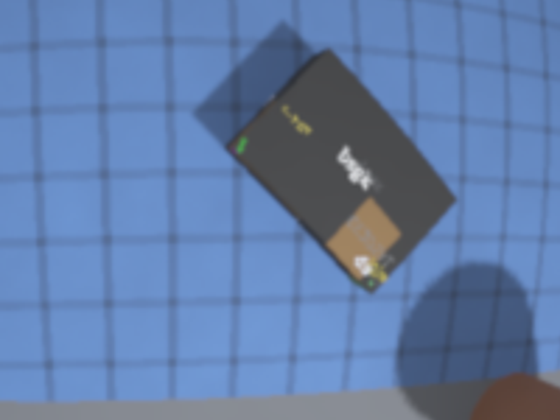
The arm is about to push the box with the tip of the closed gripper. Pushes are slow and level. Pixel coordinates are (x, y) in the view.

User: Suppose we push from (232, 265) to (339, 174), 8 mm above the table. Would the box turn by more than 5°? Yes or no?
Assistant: No
